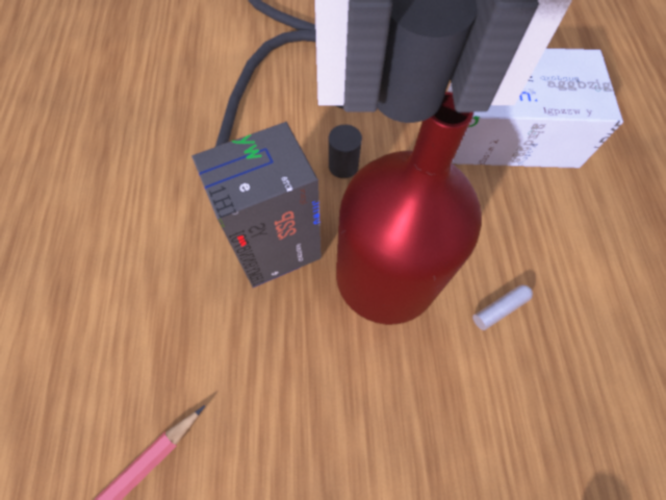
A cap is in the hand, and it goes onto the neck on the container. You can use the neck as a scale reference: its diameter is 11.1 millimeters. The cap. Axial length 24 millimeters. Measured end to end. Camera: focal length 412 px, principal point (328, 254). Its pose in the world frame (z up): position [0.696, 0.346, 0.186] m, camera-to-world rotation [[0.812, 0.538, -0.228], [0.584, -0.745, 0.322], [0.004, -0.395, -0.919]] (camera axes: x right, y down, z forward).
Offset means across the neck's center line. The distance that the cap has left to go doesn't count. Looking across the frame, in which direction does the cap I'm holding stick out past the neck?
To the left.

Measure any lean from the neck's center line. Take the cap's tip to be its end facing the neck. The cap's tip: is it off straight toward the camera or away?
Away, by 3.2°.

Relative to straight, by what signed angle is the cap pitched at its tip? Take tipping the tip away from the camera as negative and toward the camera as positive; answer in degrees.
-3.2°

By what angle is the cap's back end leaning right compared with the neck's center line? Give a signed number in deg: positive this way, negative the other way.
1.6

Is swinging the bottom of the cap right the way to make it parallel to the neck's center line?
yes

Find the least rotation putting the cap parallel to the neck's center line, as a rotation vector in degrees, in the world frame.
[-3, -2, 0]

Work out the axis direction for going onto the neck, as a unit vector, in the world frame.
[0.00, 0.00, -1.00]

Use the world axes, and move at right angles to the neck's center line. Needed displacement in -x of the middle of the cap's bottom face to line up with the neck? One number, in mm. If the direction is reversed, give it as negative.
-10

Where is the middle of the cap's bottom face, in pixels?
(406, 94)

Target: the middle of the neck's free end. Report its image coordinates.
(450, 108)

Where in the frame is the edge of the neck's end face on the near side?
(445, 126)

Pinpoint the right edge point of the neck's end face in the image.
(473, 114)

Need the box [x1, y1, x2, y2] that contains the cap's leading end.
[371, 67, 441, 123]

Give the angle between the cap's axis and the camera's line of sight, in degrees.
42.2

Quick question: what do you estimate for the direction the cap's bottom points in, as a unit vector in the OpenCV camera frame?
[-0.01, 0.34, 0.94]

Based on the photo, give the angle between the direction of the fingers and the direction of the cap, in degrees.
5.0

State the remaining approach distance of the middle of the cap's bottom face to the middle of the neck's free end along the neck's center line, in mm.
2 mm

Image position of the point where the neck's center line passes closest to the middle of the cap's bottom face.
(452, 104)

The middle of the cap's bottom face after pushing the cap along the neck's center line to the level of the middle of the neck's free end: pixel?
(405, 99)

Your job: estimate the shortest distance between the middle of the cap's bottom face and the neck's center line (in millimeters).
11
